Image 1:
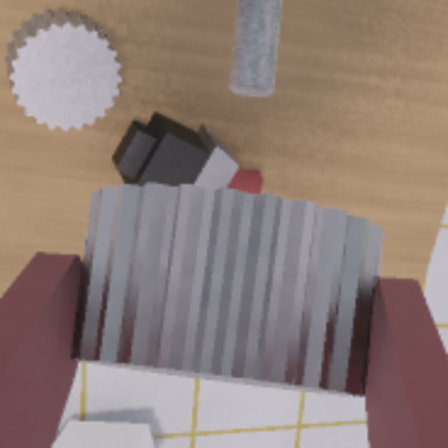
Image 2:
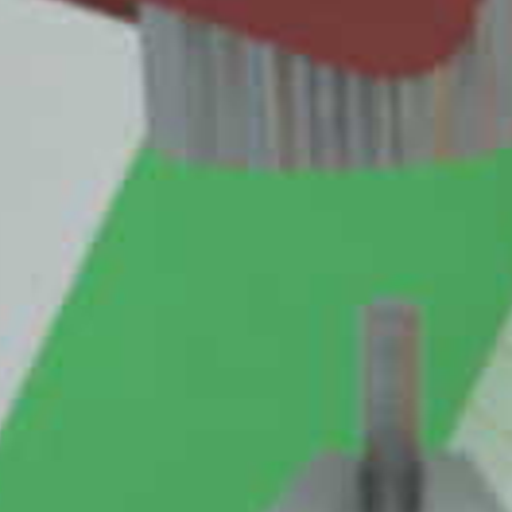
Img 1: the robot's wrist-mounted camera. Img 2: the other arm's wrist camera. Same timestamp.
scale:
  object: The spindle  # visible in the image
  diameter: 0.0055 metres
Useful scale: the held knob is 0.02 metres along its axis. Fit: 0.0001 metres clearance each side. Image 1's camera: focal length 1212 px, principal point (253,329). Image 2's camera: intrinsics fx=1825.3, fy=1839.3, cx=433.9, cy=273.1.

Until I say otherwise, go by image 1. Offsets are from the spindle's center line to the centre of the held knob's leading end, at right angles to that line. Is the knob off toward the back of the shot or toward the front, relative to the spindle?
Toward the front

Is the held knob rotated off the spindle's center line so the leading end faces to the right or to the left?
Right

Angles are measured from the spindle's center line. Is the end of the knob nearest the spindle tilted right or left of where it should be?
right

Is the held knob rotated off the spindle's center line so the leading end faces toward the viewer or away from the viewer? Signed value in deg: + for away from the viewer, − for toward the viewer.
3
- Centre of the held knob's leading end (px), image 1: (238,215)
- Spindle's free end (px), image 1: (251,92)
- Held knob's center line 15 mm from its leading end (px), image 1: (222,339)
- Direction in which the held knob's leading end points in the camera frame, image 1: [0.13, -0.99, 0.07]
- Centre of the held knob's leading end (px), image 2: (346,133)
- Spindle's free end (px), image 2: (390,303)
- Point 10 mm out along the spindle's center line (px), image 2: (389,194)
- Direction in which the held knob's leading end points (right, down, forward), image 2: [0.03, 0.97, 0.26]
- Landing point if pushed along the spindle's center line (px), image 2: (348,307)
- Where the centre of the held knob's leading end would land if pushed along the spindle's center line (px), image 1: (251,85)

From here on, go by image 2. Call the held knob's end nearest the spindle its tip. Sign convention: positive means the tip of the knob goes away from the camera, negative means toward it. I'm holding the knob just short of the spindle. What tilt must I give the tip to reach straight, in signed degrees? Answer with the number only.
-3

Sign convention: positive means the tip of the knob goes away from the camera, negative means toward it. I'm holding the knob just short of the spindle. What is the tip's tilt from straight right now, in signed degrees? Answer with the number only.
3
